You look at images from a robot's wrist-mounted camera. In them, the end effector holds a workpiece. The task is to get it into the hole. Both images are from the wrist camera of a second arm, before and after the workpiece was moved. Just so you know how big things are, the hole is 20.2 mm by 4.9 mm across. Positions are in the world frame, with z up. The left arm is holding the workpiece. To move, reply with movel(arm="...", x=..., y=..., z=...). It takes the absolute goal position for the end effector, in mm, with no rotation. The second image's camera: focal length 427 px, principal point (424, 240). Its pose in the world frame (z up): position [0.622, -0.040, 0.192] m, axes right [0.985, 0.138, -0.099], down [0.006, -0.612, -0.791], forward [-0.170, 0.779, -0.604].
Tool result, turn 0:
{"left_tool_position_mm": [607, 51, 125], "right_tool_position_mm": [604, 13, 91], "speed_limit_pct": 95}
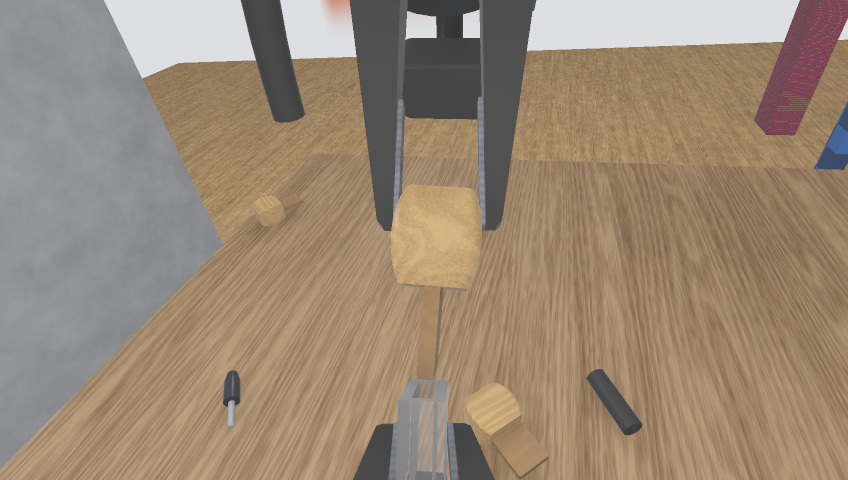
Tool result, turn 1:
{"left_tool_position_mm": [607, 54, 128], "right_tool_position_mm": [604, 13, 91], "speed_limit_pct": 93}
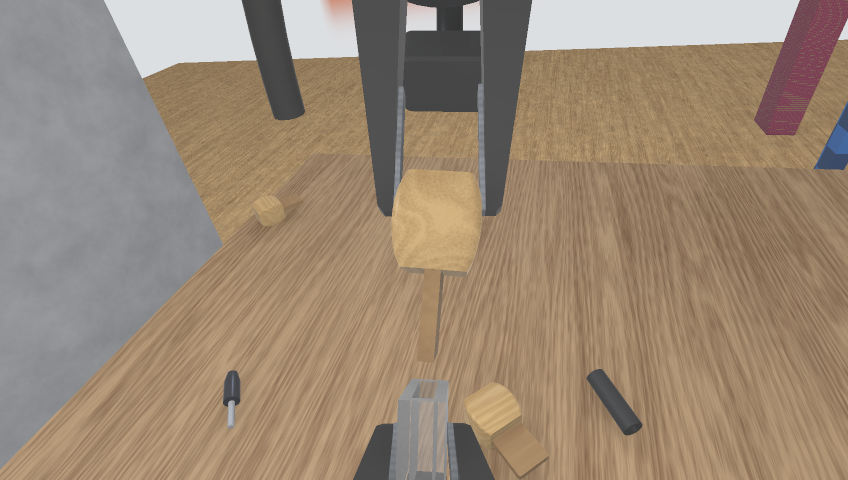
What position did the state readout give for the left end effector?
[607, 54, 128]
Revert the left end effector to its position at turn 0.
movel(arm="left", x=607, y=51, z=125)
